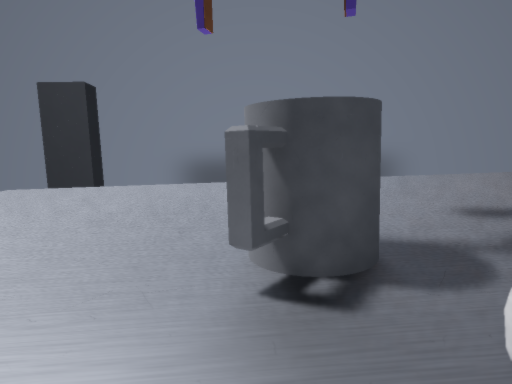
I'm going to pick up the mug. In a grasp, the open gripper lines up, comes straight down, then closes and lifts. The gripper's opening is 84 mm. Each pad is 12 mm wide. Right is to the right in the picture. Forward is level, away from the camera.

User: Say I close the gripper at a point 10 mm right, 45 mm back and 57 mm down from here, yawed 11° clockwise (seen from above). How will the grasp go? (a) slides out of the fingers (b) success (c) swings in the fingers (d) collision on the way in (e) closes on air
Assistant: b
